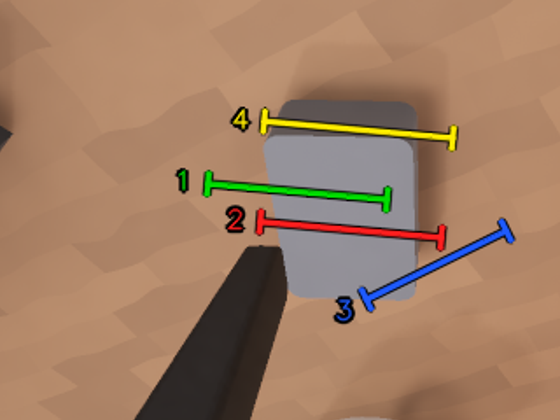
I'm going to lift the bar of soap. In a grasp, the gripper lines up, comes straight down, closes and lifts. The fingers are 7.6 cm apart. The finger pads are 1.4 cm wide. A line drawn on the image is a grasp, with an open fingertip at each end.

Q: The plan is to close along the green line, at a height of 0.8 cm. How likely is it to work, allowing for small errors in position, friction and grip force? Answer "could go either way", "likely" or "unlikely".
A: unlikely
